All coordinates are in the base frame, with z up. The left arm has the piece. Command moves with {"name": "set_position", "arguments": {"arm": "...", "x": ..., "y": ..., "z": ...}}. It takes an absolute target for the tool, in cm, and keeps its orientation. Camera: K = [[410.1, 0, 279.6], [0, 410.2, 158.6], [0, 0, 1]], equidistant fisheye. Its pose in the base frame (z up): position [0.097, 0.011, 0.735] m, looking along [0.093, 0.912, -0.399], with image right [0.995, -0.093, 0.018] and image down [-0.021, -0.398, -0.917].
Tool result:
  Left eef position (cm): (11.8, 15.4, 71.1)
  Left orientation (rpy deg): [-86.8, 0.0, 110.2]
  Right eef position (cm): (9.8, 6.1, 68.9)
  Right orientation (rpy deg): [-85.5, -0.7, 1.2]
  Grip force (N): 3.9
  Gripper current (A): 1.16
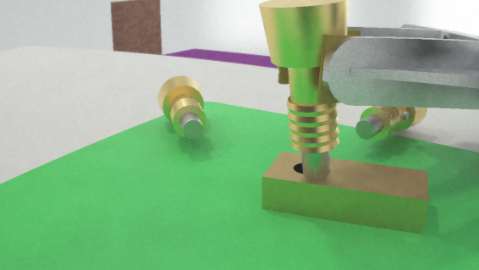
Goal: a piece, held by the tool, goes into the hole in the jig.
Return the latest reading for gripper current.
1.16 A
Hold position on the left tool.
{"name": "set_position", "arguments": {"arm": "left", "x": 11.8, "y": 15.4, "z": 71.1}}
